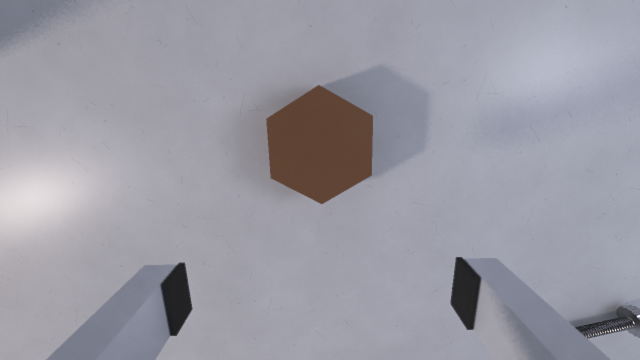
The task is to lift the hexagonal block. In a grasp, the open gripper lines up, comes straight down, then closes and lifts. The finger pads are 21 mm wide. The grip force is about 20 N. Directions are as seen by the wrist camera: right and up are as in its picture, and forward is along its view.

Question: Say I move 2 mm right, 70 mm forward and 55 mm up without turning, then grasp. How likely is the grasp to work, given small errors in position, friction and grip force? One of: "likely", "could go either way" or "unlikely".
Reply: unlikely
